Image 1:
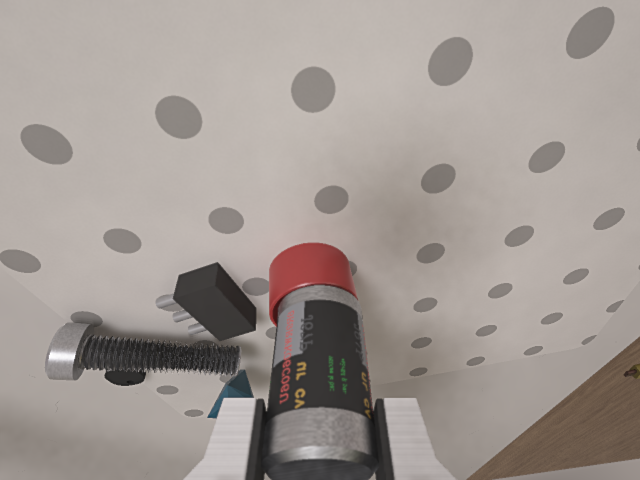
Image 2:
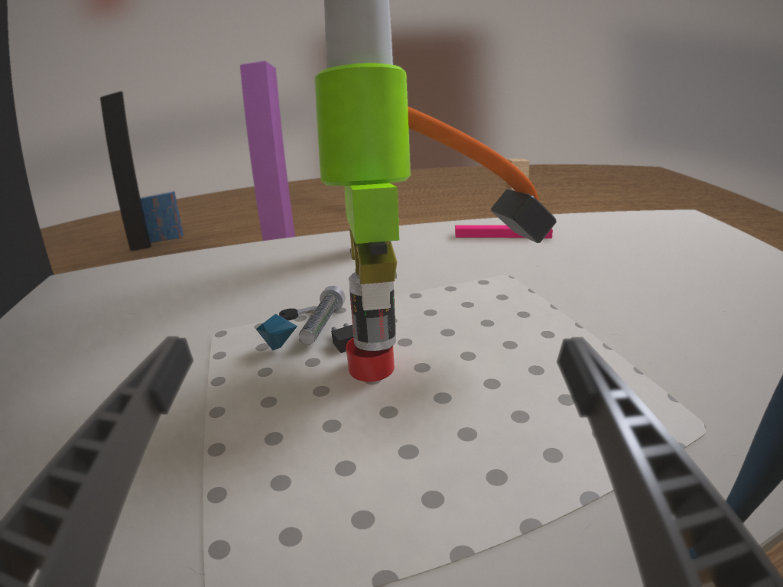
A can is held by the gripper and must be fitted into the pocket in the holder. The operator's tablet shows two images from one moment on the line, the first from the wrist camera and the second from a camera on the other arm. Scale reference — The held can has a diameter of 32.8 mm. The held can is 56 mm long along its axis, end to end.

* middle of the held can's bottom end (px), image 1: (319, 308)
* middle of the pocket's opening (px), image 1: (314, 312)
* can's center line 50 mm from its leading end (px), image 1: (319, 450)
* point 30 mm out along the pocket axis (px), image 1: (323, 384)
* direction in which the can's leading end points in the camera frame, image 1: [0.00, -0.66, 0.75]
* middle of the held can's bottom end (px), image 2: (375, 343)
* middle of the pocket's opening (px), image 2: (369, 344)
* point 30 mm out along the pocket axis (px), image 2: (366, 311)
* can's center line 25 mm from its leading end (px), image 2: (373, 313)
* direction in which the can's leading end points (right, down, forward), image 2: [0.05, 0.94, 0.34]
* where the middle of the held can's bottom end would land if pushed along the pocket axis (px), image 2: (375, 345)
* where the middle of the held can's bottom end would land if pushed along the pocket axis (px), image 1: (319, 305)
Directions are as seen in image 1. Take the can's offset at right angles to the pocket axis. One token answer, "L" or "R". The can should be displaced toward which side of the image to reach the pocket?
L
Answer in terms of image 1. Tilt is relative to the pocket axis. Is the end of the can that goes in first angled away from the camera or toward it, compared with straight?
away
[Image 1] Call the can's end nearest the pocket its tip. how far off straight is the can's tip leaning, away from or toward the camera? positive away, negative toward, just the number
+2°
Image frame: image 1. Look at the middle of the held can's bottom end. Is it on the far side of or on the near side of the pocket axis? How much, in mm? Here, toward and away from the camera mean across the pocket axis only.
near side, 4 mm
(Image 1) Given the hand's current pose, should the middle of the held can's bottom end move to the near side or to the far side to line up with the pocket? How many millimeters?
far side, 4 mm
